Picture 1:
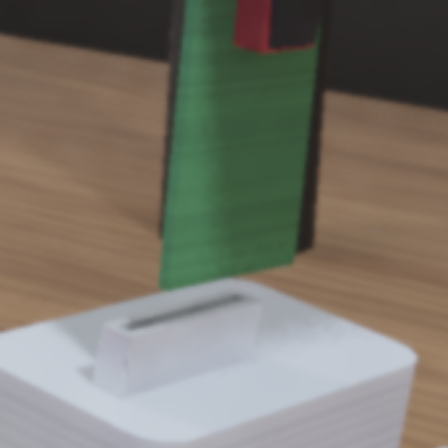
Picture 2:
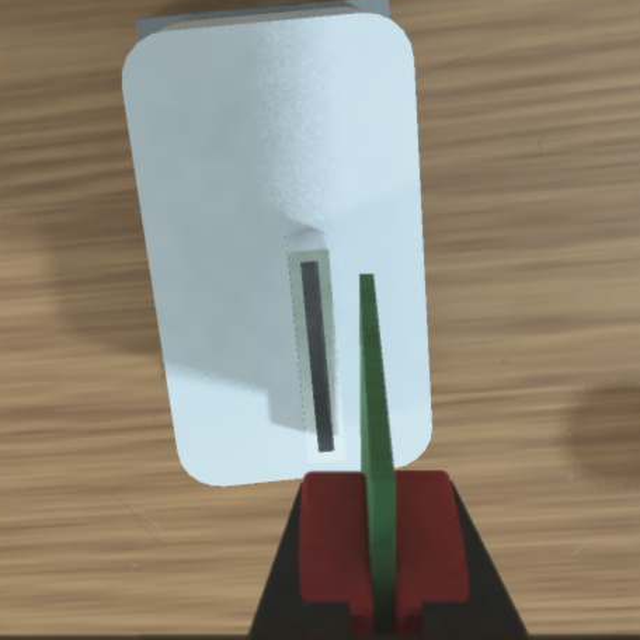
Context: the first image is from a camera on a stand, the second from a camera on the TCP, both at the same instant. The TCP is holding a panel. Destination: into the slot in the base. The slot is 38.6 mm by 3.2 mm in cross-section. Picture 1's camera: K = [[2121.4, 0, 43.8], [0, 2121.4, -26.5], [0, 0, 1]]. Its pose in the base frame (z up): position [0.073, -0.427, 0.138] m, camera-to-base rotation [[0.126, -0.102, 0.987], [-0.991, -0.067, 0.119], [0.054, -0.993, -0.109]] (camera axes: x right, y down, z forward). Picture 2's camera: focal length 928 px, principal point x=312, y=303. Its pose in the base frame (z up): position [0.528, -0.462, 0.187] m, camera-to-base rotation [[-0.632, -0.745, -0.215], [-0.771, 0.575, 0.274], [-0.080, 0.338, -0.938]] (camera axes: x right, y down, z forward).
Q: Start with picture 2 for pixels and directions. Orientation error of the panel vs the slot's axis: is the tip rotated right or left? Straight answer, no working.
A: right
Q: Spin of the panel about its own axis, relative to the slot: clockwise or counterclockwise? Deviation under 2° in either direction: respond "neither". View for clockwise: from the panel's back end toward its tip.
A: clockwise
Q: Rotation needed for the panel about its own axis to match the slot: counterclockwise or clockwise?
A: counterclockwise
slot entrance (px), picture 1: x=185, y=311
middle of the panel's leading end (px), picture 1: x=227, y=276
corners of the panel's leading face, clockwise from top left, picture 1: x=157, y=288, x=284, y=261, x=293, y=264, x=167, y=292
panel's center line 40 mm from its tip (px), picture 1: x=249, y=74
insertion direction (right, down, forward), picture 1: [-0.15, 0.97, 0.20]
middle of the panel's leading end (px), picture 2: x=366, y=375
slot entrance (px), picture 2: x=318, y=360
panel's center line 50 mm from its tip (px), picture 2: x=377, y=540
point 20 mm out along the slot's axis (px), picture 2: x=325, y=406
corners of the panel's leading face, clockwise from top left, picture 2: x=359, y=273, x=373, y=273, x=374, y=470, x=360, y=470
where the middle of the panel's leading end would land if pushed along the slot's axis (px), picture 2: x=360, y=353
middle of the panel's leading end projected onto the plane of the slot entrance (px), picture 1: x=218, y=325
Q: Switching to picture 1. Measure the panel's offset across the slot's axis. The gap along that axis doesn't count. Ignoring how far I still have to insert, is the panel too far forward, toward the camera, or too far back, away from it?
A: It's too far forward.
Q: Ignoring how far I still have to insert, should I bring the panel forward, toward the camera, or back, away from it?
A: I should bring it back.
